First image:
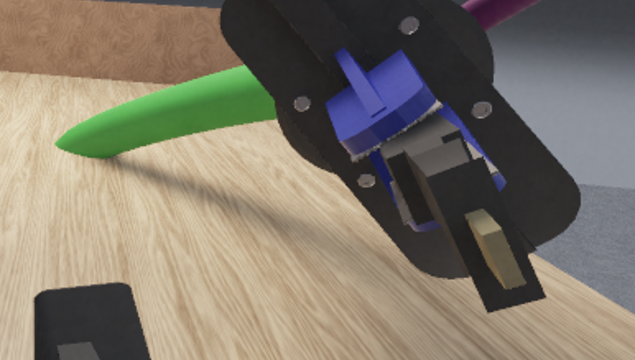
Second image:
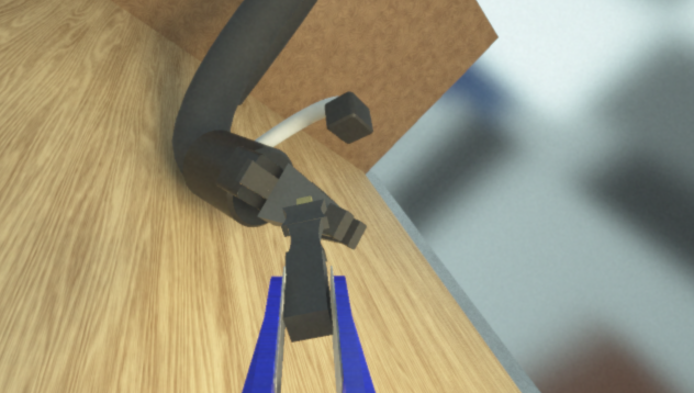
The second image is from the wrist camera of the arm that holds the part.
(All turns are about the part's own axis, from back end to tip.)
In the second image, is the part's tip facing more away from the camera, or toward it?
away
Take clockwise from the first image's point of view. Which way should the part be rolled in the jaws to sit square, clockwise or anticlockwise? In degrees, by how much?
anticlockwise, 13°
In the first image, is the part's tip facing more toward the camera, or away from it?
toward
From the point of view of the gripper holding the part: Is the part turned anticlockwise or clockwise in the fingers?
anticlockwise
